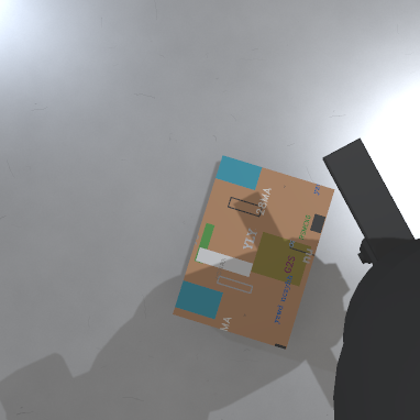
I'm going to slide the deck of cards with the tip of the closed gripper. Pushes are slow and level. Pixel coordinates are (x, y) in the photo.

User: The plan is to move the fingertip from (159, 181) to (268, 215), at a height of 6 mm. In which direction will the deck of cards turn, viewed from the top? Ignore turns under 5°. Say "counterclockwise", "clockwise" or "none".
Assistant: clockwise
